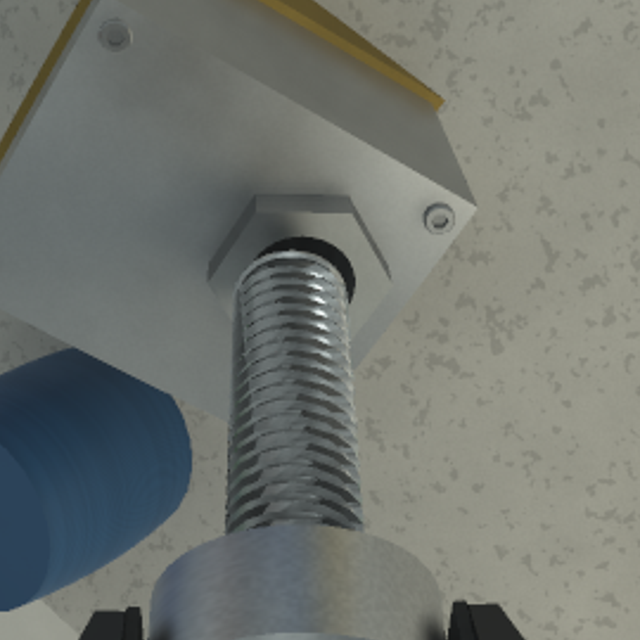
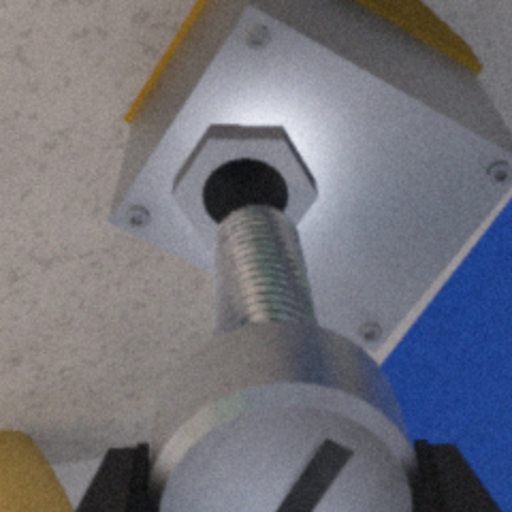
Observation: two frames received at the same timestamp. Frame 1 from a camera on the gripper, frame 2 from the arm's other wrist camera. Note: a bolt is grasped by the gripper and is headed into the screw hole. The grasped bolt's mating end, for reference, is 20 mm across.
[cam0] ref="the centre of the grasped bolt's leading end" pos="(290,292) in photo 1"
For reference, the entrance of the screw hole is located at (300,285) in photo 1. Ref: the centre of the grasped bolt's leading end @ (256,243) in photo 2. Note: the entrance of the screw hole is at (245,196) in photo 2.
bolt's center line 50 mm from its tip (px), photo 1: (294,516)
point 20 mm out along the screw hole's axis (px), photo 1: (306,343)
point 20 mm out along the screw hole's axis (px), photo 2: (246,246)
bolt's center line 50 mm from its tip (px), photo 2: (270,371)
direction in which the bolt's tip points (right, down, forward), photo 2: [-0.05, -0.21, 0.98]
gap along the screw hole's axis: 11.6 mm
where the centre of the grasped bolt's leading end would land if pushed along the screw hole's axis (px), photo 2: (255,214)
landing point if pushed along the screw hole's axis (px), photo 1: (287,260)
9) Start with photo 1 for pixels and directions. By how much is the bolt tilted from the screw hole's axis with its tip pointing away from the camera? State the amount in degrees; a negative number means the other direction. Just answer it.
-9
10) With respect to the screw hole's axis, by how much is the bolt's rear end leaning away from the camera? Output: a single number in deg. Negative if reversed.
9
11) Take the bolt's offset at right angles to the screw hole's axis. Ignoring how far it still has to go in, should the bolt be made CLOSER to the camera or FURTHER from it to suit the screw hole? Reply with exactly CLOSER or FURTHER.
FURTHER
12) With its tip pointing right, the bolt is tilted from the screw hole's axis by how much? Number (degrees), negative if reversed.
2
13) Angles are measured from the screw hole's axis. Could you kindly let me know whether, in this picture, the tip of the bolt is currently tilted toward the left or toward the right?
The tip is tilted toward the right.
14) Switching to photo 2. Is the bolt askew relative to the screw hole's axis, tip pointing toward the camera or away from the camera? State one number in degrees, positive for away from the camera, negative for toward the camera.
10
